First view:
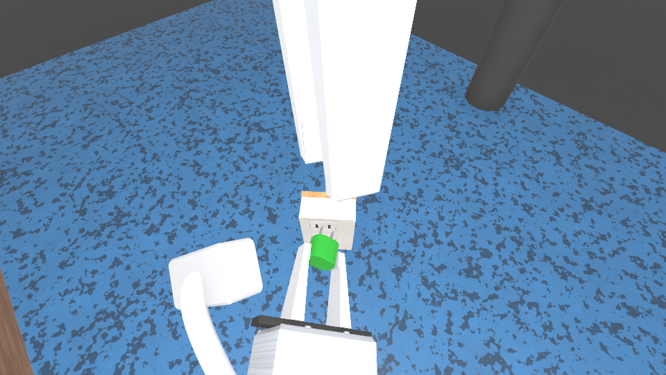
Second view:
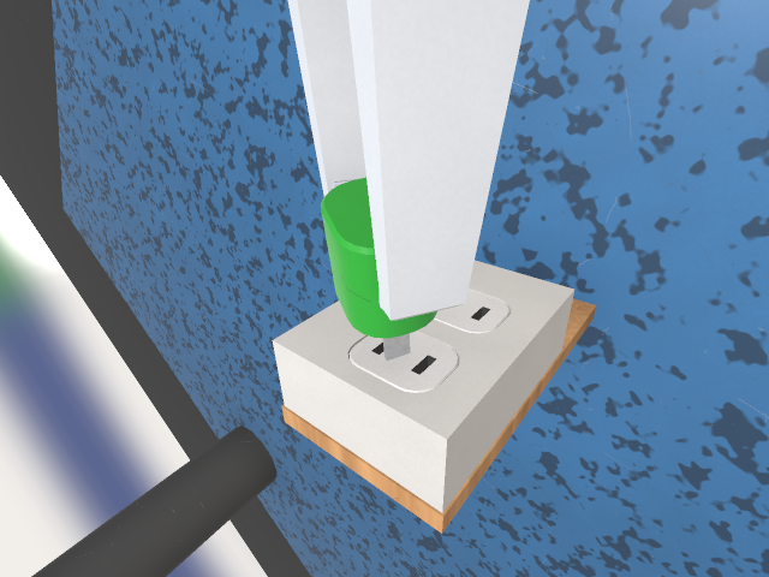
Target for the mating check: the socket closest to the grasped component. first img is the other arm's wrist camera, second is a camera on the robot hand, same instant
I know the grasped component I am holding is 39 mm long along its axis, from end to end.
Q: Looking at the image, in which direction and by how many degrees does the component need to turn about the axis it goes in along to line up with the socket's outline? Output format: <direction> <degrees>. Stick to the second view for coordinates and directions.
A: counterclockwise 31

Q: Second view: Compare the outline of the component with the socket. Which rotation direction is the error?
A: Clockwise

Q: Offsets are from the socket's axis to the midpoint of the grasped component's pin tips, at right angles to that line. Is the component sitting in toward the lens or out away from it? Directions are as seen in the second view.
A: out

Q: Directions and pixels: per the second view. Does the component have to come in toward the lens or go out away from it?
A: in

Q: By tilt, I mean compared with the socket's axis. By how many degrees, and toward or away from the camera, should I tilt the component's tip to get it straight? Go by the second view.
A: 13 degrees, toward the camera.

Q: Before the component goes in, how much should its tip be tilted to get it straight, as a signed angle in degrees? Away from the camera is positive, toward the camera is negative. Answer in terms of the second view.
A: -13°

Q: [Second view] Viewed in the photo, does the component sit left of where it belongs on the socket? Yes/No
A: Yes

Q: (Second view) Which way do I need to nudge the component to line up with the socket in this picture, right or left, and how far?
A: Right, 4 mm

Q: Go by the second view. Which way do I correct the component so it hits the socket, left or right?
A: right
